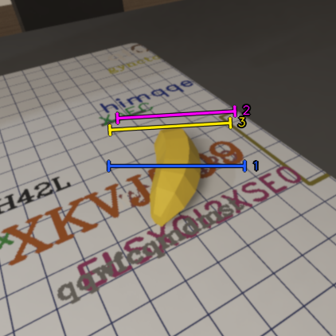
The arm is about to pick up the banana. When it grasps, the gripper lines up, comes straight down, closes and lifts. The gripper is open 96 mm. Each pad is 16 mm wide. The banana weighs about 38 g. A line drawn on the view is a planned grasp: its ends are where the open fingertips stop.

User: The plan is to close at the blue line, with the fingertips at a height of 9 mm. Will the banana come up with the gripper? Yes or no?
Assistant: Yes
